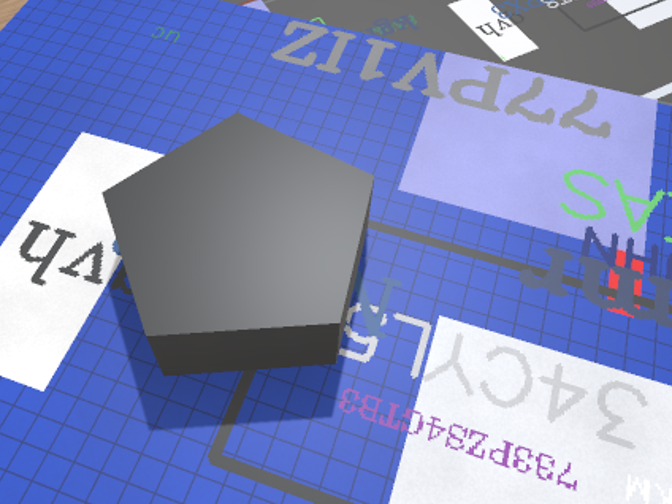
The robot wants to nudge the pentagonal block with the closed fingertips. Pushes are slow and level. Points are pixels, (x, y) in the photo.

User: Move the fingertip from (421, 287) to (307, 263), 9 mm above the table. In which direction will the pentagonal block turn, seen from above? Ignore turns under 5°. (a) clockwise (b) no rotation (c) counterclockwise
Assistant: b

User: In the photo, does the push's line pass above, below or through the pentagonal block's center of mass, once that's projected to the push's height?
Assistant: Through it

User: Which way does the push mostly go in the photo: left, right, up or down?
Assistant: left
